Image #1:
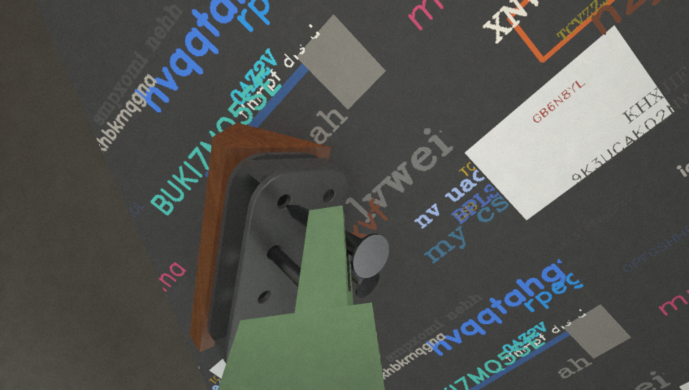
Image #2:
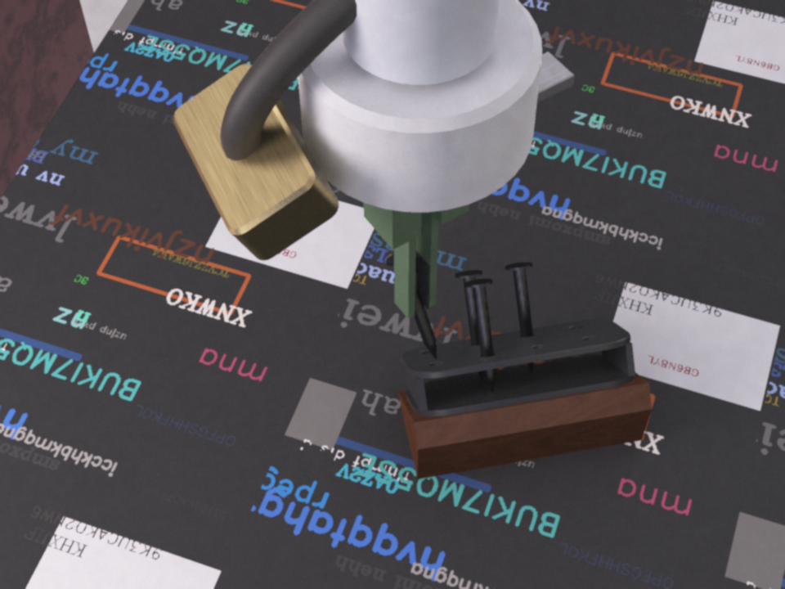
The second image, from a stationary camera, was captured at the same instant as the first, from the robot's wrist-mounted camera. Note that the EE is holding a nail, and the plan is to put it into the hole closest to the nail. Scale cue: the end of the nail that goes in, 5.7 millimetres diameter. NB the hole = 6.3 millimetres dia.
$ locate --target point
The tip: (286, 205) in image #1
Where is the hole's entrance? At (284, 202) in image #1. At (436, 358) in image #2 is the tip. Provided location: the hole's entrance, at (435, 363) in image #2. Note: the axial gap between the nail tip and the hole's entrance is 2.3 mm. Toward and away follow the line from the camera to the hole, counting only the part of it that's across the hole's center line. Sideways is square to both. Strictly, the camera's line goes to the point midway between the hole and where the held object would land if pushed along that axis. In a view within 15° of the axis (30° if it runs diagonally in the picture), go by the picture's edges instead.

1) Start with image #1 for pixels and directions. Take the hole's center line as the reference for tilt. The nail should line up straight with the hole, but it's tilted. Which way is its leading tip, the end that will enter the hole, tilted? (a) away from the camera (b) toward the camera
a
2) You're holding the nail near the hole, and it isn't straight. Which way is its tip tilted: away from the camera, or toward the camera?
away
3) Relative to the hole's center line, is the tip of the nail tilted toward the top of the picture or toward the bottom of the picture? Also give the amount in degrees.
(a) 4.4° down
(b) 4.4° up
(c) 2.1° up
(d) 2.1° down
a
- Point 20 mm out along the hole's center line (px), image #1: (316, 227)
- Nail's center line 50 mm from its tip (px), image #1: (371, 256)
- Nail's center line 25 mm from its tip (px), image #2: (418, 308)
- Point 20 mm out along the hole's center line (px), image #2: (429, 319)
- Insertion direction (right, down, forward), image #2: [0.14, 0.97, 0.20]
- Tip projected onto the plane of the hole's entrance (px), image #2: (436, 363)
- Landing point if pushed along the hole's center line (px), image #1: (283, 203)
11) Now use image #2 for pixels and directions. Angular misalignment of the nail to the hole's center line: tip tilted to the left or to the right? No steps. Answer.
Right
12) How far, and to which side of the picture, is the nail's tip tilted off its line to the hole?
10.9° to the right
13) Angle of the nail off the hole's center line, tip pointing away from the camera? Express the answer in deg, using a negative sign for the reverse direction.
10.3
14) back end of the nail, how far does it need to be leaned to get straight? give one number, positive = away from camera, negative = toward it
+10.3°
